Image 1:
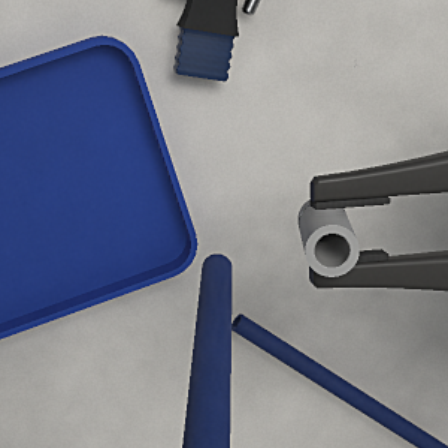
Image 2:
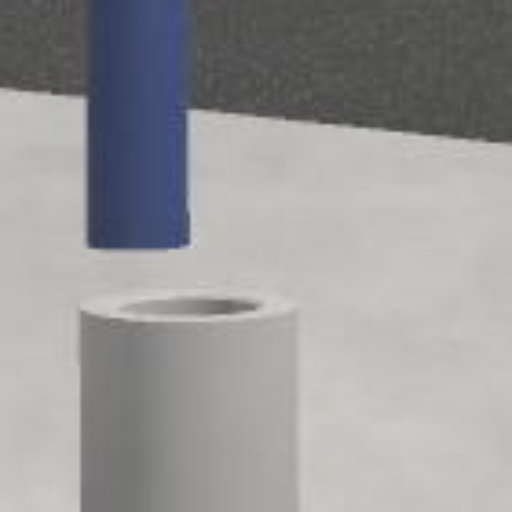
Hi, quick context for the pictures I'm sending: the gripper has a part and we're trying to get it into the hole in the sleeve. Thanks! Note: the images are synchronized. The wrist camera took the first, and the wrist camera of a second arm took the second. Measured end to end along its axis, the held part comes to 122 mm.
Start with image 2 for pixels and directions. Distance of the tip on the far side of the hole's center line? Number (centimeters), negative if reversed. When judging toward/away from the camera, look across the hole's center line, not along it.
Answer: 3.0
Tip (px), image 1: (217, 268)
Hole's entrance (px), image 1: (332, 251)
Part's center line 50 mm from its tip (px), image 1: (212, 341)
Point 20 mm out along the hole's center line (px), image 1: (340, 275)
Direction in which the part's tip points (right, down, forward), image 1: [0.03, -0.25, 0.97]
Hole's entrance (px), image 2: (188, 304)
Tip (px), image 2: (137, 244)
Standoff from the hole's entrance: 0.0 cm
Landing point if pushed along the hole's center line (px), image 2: (137, 246)
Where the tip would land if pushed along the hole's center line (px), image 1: (217, 268)
